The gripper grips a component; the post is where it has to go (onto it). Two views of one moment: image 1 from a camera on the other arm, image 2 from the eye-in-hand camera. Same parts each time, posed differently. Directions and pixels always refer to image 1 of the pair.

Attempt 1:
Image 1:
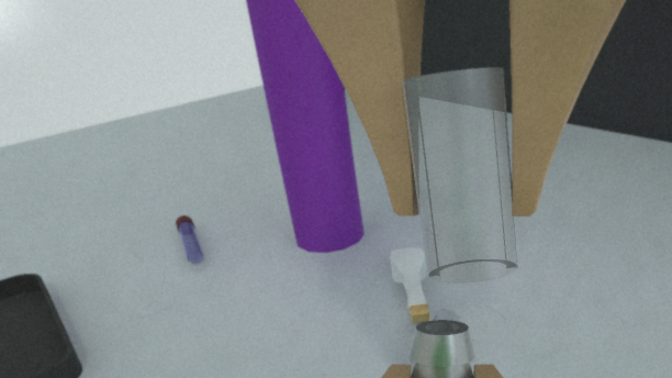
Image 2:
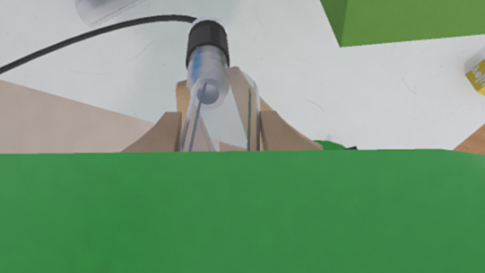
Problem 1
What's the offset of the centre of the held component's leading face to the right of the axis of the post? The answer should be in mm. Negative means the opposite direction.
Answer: +6.6

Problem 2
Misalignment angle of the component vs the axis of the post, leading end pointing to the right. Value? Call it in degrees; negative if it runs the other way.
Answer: +6.6

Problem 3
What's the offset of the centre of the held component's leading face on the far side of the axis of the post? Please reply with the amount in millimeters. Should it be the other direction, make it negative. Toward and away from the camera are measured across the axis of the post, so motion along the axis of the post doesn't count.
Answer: +3.6
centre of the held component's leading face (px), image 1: x=472, y=270
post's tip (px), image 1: x=442, y=327

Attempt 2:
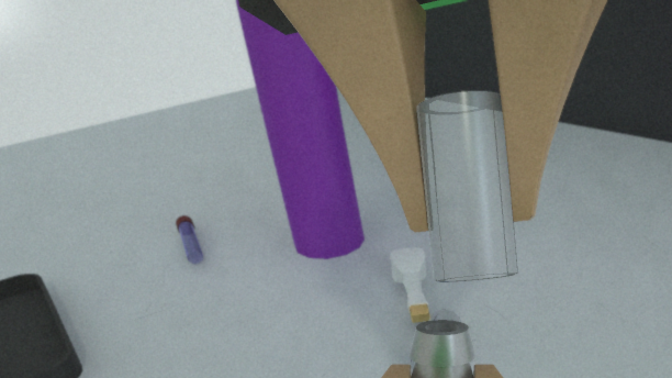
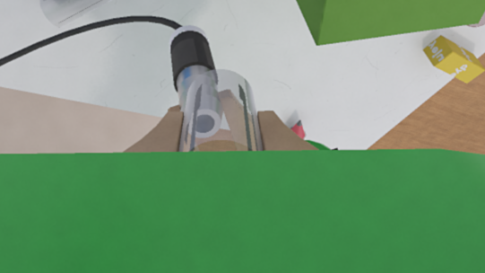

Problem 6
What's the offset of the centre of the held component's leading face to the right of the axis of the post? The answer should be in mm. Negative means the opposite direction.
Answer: +7.7

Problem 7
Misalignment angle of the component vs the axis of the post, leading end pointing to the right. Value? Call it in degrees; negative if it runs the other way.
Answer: +5.9

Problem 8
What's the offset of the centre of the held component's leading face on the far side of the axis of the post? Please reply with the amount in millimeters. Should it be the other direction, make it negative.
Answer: +12.9
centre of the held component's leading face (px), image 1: x=476, y=277
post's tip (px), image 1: x=442, y=327
